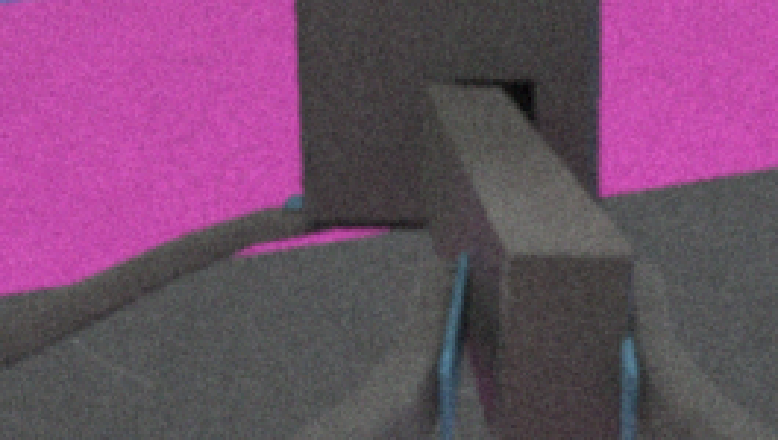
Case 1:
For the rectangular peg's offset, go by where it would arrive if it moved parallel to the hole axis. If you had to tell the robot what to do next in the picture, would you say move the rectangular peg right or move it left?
I'd say move it right.
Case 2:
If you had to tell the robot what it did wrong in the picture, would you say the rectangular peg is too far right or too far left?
I'd say it's too far left.
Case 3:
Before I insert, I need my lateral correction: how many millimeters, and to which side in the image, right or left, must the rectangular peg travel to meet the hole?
4.5 mm, right
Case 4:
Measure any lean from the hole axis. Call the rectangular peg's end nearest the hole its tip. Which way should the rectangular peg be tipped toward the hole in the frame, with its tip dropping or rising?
rising
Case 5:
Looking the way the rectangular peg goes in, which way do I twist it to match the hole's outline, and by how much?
Counterclockwise, 4°
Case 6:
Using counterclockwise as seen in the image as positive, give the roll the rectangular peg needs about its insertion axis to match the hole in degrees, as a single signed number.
4
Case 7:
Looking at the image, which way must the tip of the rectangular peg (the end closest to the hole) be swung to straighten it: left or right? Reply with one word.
right
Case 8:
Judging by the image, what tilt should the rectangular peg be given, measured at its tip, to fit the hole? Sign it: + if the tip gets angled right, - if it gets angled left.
9°
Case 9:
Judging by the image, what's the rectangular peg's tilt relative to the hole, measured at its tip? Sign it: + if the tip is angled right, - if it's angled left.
-9°
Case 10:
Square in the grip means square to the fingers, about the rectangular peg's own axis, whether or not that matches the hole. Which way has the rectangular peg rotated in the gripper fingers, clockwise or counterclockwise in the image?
Clockwise
